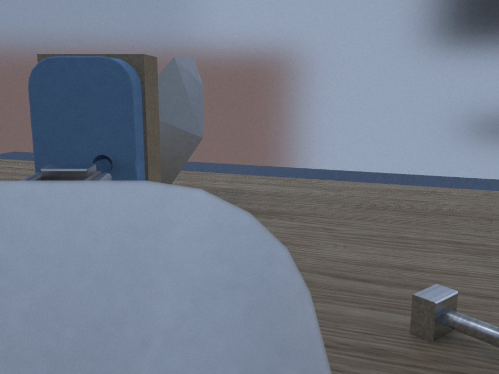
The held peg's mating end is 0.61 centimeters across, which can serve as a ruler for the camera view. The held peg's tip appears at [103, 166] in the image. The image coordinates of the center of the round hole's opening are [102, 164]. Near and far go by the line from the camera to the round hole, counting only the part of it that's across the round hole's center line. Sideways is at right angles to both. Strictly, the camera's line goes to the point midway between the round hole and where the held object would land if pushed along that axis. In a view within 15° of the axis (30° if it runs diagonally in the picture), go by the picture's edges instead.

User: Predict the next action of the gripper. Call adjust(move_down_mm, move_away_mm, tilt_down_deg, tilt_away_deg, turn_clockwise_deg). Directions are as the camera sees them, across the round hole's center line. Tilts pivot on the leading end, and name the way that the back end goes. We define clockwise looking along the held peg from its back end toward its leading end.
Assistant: adjust(-0.8, 1.3, -2, 1, 0)
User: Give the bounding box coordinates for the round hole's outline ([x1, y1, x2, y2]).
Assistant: [92, 154, 112, 174]
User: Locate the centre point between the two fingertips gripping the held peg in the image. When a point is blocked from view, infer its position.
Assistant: [75, 187]
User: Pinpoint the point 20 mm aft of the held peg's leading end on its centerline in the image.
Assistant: [87, 177]
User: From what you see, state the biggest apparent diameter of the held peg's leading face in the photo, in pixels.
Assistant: 16 px
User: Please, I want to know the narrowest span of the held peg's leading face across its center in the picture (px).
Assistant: 15 px
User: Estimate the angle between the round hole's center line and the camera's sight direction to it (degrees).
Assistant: 20°
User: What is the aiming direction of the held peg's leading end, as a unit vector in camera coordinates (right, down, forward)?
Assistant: [0.00, -0.23, 0.97]
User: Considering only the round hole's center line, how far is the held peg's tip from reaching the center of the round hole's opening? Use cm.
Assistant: 0.30 cm
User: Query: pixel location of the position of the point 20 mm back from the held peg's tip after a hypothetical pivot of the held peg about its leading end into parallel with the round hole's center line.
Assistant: [86, 175]
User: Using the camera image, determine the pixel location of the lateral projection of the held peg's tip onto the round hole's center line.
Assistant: [100, 166]
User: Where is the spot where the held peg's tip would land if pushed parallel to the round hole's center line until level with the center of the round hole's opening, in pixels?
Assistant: [106, 165]
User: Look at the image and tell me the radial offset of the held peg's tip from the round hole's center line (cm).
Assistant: 0.15 cm
